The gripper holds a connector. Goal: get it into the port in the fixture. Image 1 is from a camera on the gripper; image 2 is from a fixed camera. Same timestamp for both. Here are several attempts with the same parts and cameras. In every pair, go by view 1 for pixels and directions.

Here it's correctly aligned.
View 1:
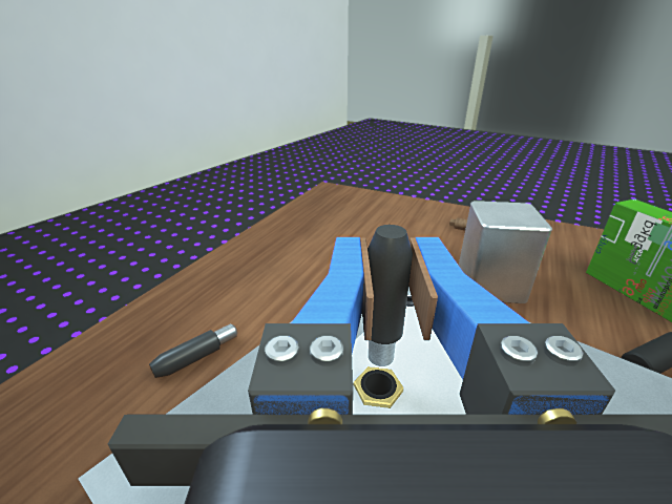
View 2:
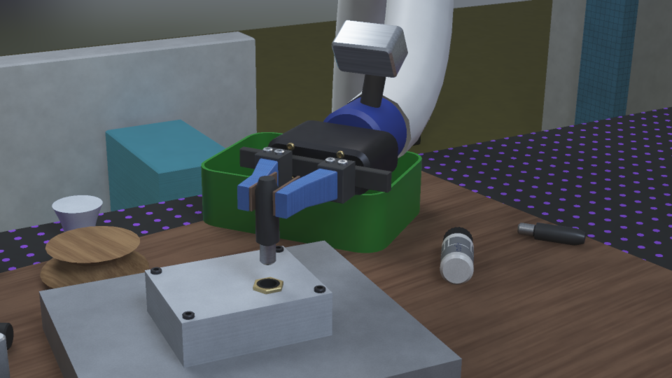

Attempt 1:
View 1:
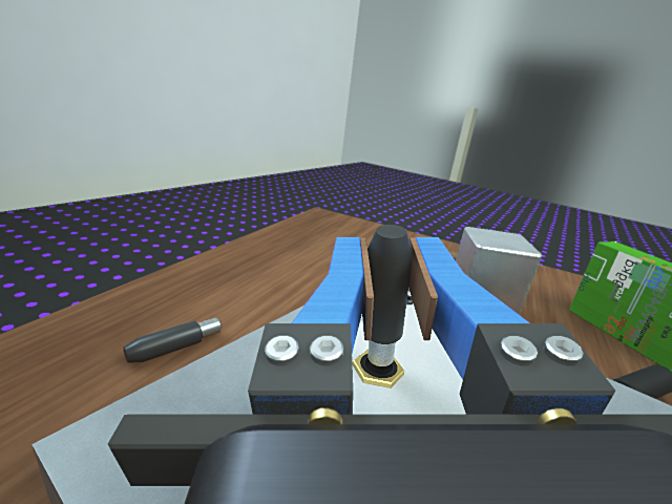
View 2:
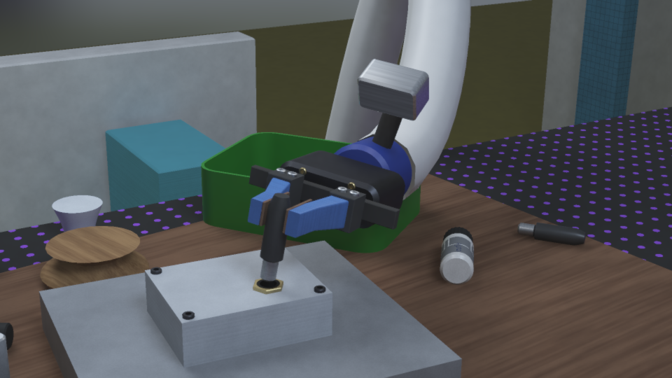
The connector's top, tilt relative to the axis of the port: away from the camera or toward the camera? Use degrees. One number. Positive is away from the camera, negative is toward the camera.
-8.8

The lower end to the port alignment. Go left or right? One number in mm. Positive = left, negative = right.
0.2

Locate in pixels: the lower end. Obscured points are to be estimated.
(380, 359)

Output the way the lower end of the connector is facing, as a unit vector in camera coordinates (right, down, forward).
[0.00, 0.86, 0.51]

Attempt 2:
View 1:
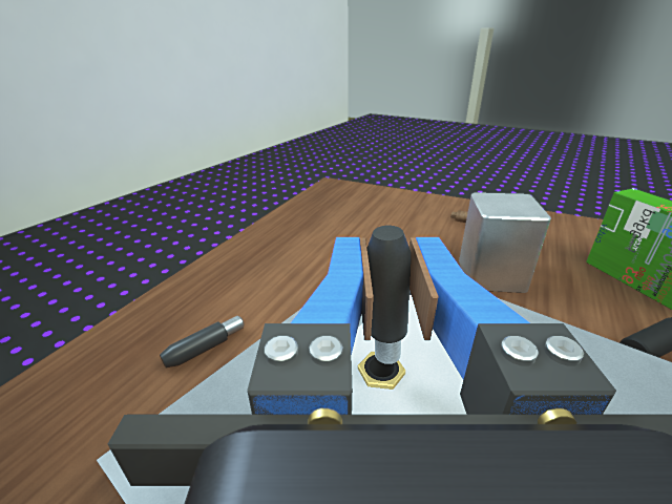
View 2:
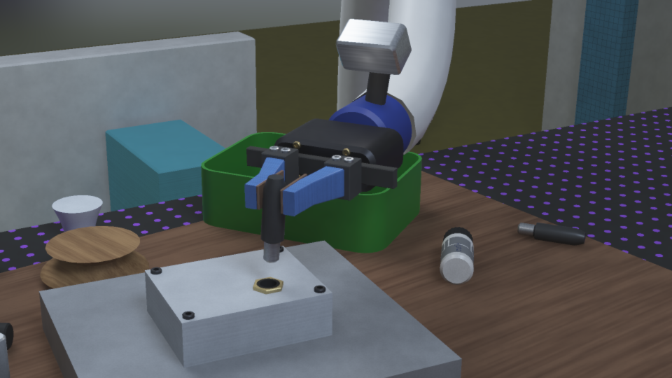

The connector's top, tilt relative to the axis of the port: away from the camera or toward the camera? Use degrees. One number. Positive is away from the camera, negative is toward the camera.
-2.1

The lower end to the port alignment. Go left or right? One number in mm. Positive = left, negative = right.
2.0

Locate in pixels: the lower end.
(387, 356)

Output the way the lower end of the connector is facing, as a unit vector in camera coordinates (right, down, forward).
[0.07, 0.84, 0.54]

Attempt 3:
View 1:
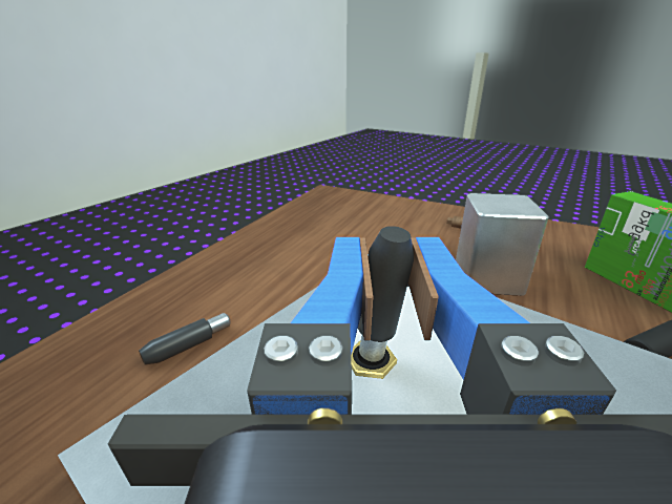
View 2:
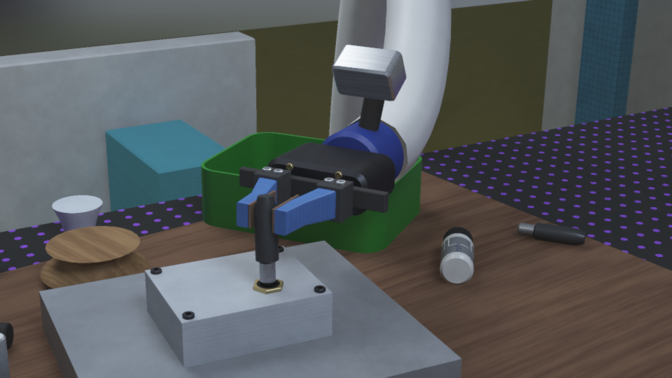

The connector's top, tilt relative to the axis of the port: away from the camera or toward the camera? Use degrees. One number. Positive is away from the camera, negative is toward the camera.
-5.9

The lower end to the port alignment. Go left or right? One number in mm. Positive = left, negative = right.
0.0

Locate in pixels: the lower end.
(371, 353)

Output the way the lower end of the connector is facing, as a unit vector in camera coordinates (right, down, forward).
[-0.08, 0.82, 0.57]
